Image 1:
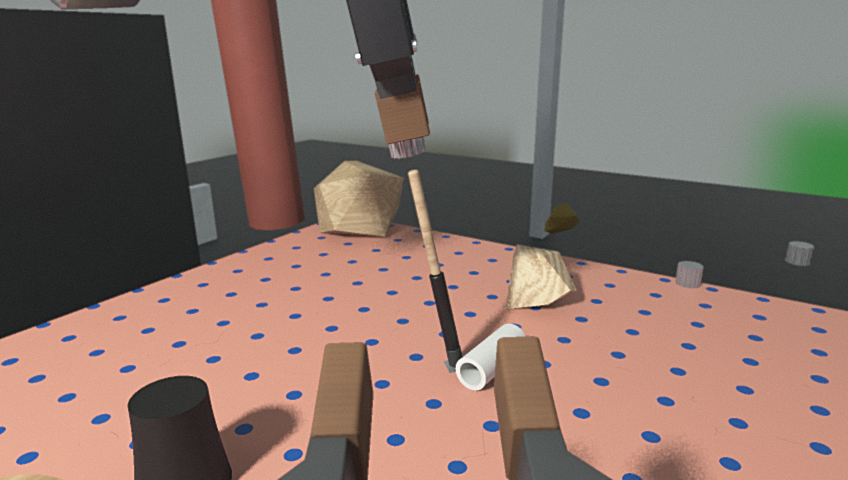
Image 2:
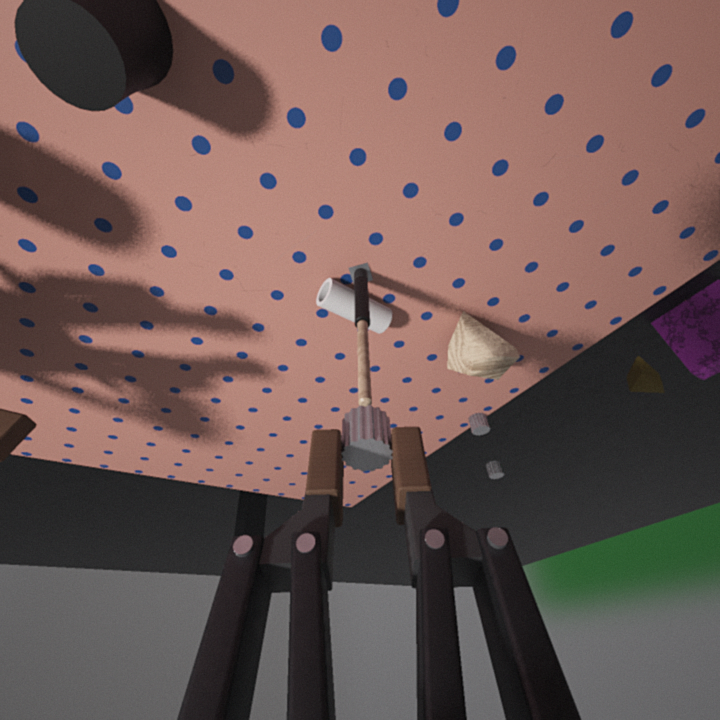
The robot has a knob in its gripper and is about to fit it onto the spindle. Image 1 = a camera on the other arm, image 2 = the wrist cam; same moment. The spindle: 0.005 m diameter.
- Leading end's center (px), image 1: [408, 152]
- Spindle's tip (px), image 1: [413, 171]
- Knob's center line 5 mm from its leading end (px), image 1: [406, 142]
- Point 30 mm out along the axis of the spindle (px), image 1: [398, 107]
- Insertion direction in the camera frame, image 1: [0.21, 0.91, 0.37]
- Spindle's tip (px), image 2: [365, 404]
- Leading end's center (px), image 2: [365, 422]
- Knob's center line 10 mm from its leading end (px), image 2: [366, 444]
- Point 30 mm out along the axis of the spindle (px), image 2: [367, 472]
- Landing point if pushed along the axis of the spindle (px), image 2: [365, 404]
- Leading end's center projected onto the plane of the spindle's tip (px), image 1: [413, 171]

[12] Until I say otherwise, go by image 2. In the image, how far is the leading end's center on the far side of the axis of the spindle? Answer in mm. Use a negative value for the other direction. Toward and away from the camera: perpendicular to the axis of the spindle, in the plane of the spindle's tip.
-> 0.0
